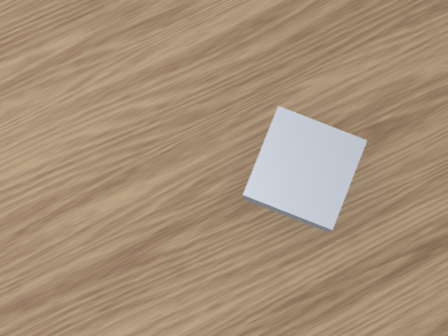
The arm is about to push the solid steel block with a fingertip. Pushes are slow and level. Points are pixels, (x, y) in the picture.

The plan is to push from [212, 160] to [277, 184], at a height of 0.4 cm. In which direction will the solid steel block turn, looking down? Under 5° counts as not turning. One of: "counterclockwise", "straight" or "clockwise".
counterclockwise
